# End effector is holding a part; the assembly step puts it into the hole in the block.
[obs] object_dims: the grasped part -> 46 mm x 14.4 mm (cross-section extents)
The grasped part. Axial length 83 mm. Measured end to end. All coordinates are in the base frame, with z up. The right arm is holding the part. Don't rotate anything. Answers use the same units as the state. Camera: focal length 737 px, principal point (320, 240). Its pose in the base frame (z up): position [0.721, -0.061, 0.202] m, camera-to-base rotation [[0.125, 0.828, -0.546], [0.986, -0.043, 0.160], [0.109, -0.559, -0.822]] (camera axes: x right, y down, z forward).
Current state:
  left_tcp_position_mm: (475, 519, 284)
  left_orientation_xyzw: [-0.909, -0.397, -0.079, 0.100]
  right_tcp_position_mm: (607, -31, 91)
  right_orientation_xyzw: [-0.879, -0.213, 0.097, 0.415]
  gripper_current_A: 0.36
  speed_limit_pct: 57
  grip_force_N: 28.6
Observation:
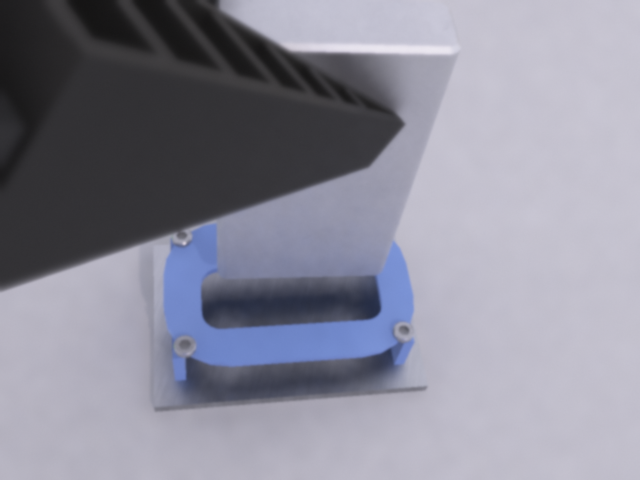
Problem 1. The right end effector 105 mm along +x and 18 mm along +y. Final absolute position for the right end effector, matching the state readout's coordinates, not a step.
(712, -13, 91)
